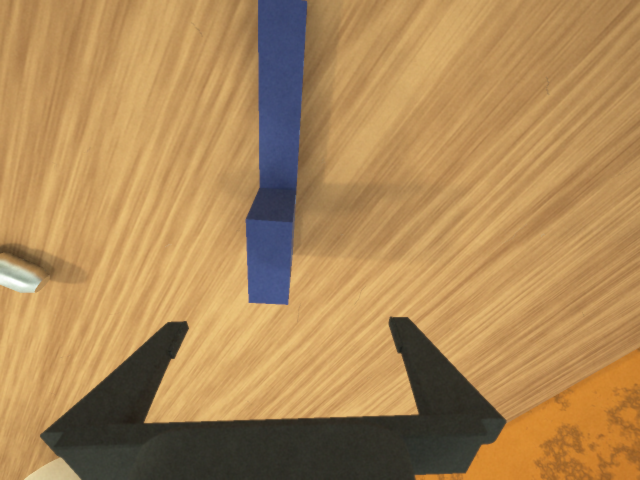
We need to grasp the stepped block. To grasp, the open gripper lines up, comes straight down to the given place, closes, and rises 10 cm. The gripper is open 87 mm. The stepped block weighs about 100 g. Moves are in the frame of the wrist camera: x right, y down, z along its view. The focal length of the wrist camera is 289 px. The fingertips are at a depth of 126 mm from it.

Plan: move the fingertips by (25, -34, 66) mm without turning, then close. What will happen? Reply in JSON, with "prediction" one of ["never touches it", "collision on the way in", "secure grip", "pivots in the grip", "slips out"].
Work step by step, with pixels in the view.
Open fingertips: (271, 244) and (402, 242)
Their height above the table: 35 mm
Way in: a finger hits the stepped block at (264, 267).
Answer: {"prediction": "collision on the way in"}

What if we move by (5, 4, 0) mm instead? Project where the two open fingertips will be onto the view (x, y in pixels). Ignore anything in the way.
(198, 333) and (399, 329)

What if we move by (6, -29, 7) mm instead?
(209, 255) and (398, 252)

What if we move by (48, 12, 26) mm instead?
(302, 333) and (467, 329)

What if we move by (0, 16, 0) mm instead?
(188, 362) and (388, 357)
